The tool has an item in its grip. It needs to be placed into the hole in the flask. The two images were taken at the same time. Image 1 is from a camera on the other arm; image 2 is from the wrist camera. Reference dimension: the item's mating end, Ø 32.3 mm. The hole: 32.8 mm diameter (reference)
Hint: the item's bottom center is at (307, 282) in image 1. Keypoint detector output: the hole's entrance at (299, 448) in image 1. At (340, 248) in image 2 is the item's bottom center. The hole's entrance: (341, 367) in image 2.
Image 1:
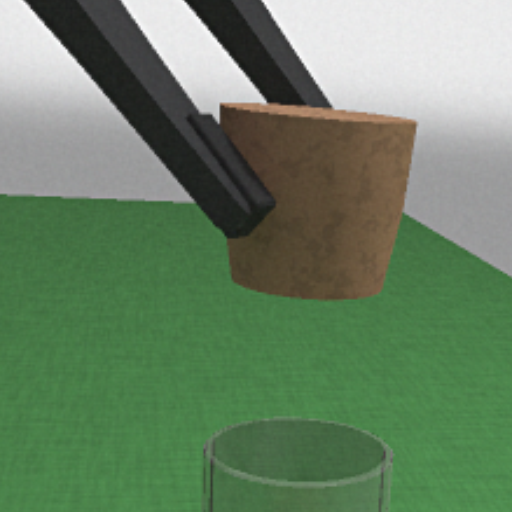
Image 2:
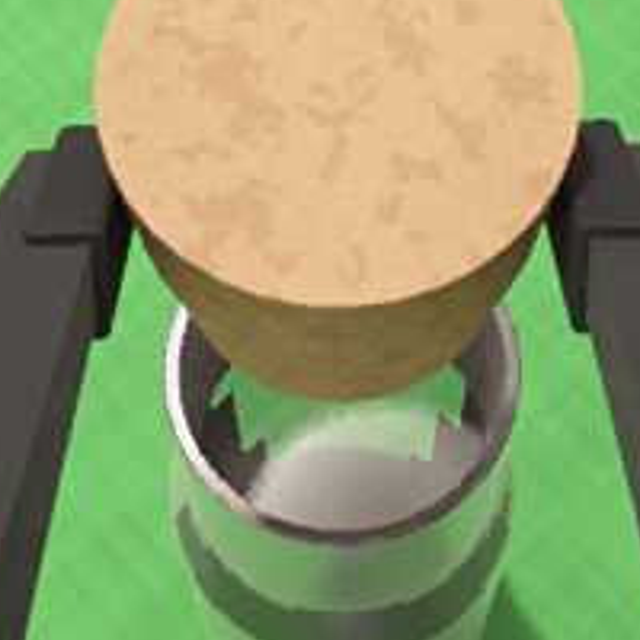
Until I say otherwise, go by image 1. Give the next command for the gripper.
It's lined up and straight, so guide it straight in.
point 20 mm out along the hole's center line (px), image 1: (304, 345)
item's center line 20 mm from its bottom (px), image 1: (315, 170)
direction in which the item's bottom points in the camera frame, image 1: [-0.09, 0.96, 0.27]
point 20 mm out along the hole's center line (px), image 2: (341, 296)
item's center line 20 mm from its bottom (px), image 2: (339, 143)
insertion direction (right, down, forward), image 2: [0.00, 0.42, 0.91]
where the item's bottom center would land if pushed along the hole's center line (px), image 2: (341, 369)
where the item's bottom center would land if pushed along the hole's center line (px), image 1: (298, 447)
